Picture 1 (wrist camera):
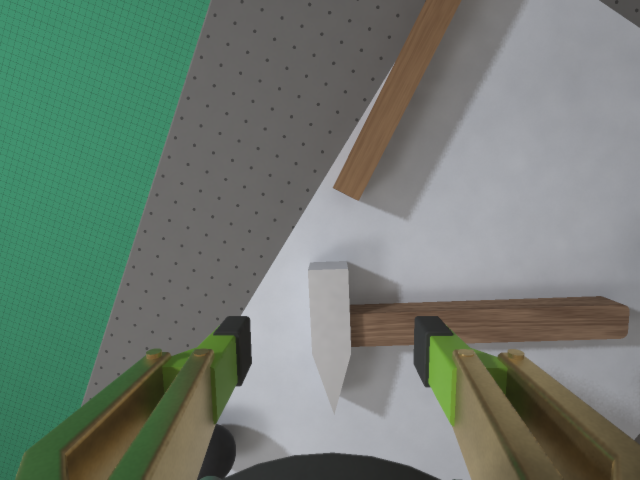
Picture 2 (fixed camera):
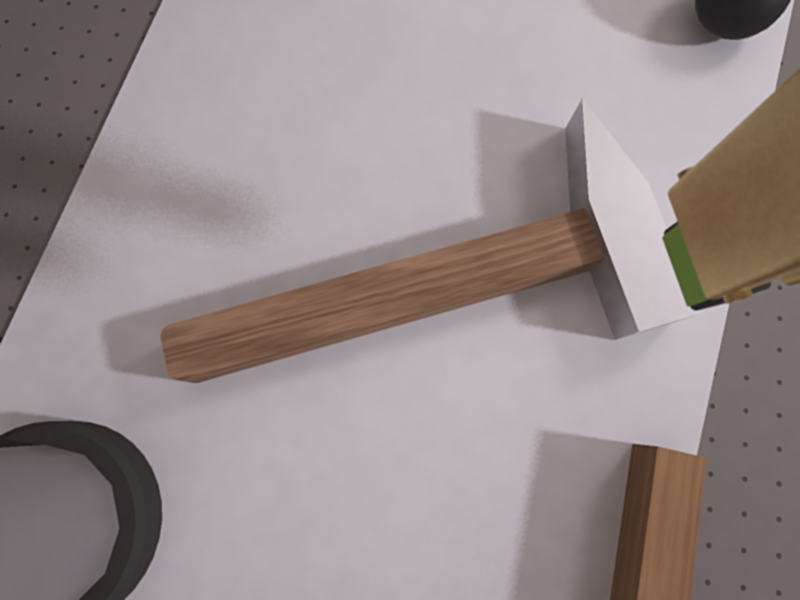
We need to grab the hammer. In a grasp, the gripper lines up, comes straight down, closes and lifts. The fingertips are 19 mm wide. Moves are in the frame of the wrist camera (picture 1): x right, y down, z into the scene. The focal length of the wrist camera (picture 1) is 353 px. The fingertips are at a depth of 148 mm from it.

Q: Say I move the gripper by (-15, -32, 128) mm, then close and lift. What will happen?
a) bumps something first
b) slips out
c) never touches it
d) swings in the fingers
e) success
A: b

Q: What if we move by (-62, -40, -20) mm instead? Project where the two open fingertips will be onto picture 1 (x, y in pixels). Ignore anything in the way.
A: (72, 247) and (257, 246)

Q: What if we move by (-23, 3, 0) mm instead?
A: (198, 347) and (359, 348)
